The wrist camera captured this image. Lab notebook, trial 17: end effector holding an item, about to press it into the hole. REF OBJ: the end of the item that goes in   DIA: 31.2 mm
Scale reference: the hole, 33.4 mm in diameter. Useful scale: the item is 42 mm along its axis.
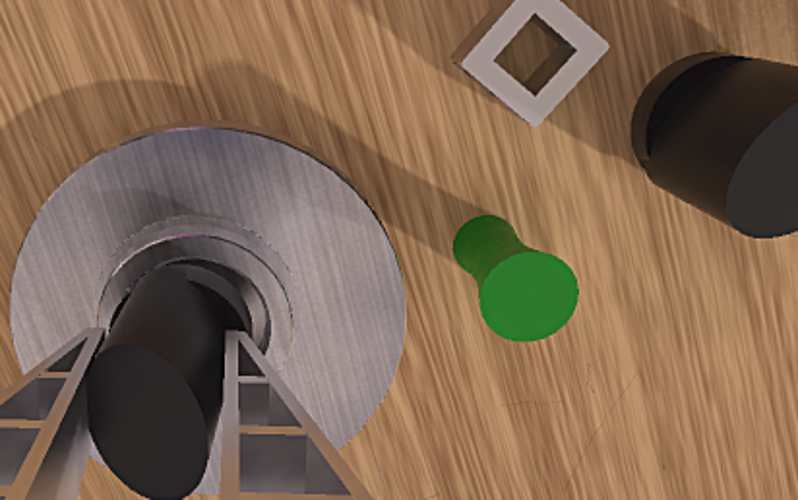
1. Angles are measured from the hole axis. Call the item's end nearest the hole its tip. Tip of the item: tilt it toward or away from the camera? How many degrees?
Away, 4°
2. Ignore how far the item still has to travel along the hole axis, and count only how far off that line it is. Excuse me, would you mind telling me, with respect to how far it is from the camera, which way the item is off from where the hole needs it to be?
Too near the camera
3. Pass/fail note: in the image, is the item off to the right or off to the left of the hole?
Off to the left
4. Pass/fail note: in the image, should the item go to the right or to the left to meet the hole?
To the right
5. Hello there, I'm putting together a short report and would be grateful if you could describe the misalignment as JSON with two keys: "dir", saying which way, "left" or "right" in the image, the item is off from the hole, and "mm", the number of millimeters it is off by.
{"dir": "left", "mm": 2.1}
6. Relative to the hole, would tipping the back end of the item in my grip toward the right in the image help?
Yes
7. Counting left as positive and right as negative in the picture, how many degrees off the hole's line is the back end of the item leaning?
6°
